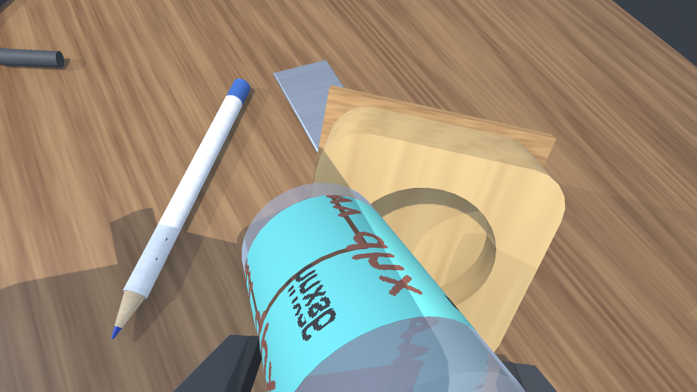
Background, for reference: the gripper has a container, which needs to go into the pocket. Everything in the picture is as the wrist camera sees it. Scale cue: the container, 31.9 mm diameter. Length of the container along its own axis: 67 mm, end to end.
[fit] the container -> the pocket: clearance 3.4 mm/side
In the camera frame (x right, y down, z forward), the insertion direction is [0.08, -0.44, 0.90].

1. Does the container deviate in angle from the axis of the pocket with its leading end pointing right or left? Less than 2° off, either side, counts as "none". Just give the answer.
left

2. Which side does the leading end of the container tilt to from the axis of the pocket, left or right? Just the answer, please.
left

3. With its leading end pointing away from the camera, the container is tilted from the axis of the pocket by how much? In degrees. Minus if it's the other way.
-1

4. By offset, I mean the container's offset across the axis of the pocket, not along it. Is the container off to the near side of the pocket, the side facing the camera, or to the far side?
near

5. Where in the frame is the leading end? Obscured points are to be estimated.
(312,242)

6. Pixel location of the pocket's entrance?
(418,255)

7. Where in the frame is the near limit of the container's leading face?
(311,187)

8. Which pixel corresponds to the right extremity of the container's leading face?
(368,233)

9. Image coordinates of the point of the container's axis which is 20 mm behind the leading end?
(339,298)

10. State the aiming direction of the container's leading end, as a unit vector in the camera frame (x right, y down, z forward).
[-0.33, -0.43, 0.84]

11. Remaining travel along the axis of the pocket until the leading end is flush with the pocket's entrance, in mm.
11 mm

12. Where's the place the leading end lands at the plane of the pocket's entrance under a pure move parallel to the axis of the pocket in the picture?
(319,218)

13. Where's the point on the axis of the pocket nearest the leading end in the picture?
(422,282)

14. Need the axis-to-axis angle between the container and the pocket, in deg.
24
